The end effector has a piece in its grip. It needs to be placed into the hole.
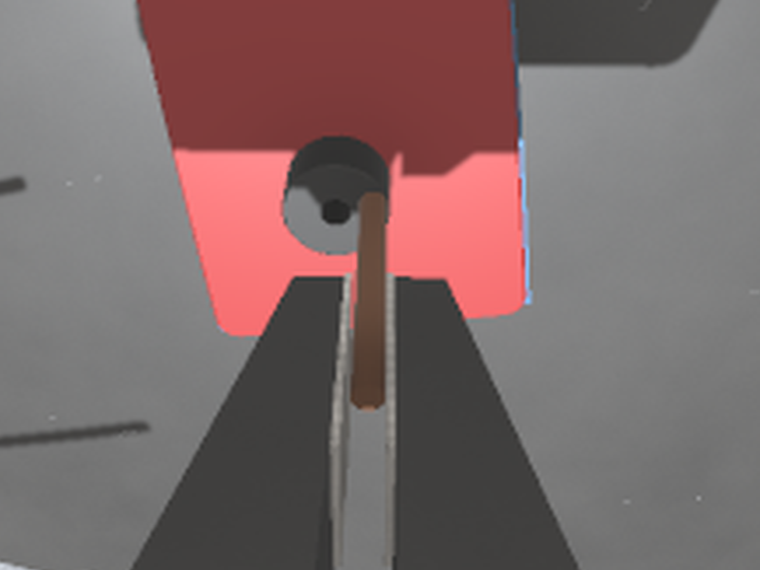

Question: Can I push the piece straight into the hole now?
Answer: No. Shift the piece 6.1 mm left and 2.4 mm away from the camera. Then guide it straight in.

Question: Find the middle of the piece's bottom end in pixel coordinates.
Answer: (373, 203)

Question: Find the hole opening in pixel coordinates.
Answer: (335, 212)

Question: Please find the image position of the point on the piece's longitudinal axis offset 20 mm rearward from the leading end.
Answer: (371, 276)

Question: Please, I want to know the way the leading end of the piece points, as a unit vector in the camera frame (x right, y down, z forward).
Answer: [0.03, -0.42, 0.91]

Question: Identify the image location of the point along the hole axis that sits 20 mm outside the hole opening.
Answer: (329, 285)

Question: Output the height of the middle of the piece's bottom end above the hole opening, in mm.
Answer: 0.2 mm

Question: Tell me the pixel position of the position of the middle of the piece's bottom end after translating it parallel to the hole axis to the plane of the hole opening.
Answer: (373, 202)

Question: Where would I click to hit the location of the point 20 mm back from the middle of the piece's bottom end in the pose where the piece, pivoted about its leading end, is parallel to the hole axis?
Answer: (371, 276)
